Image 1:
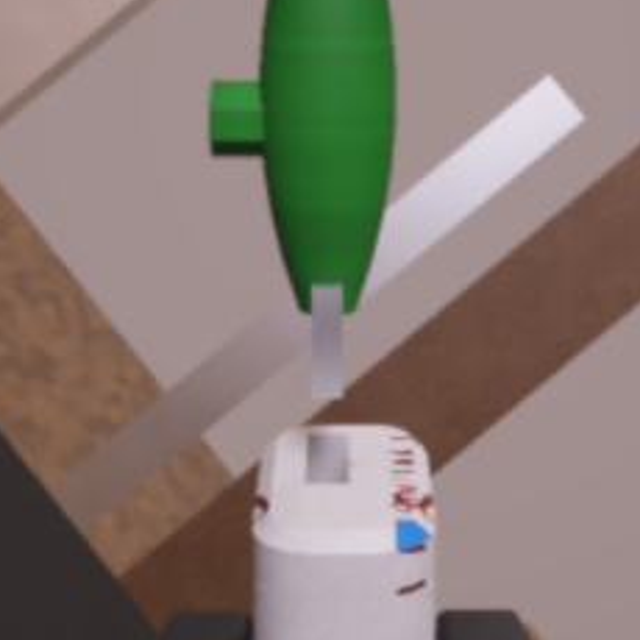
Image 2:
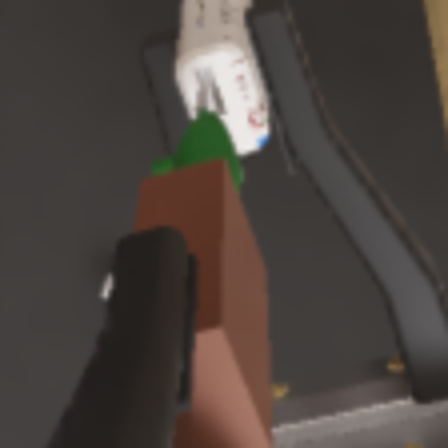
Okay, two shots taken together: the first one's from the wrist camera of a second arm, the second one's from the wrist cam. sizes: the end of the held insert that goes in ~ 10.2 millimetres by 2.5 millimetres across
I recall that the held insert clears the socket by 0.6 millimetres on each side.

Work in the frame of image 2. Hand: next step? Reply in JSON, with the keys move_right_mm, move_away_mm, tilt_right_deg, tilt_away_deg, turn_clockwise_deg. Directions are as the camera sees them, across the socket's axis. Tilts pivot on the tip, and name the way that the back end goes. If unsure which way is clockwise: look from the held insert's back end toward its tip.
{"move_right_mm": 0.0, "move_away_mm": 0.0, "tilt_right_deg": 0, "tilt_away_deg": 0, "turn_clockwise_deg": 0}
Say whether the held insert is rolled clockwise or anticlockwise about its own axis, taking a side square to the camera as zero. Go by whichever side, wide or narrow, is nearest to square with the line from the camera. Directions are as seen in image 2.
anticlockwise
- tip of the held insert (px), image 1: (327, 379)
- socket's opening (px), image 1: (327, 458)
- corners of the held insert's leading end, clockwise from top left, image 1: (314, 361), (341, 361), (341, 398), (312, 398)
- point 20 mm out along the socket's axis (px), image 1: (327, 232)
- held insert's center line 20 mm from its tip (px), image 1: (327, 149)
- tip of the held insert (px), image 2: (210, 108)
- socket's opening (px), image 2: (210, 92)
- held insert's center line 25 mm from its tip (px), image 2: (207, 172)
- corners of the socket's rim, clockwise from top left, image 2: (193, 70), (211, 65), (228, 113), (210, 118)
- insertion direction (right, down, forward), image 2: [0.02, -0.56, 0.83]
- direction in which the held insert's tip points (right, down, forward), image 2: [0.02, -0.56, 0.83]
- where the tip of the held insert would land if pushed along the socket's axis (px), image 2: (210, 92)
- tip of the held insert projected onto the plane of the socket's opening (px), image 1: (327, 458)
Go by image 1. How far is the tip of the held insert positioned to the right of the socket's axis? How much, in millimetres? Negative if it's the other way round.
0.0
